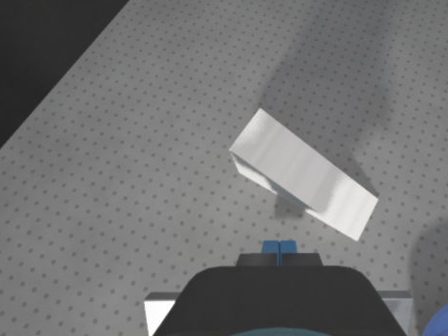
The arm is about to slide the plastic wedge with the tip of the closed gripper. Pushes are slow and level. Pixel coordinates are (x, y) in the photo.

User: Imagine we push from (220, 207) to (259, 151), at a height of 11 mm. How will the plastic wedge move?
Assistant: It slides, and turns clockwise by about 25° (seen from above).
